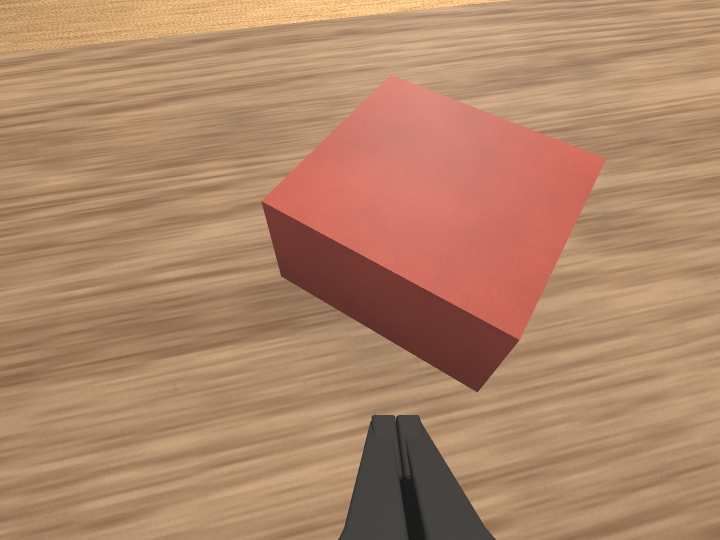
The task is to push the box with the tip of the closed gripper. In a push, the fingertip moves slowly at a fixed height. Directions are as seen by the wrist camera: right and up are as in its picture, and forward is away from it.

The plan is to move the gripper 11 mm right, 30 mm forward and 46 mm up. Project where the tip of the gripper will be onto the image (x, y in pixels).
(421, 257)

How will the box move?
It slides along with almost no turn.
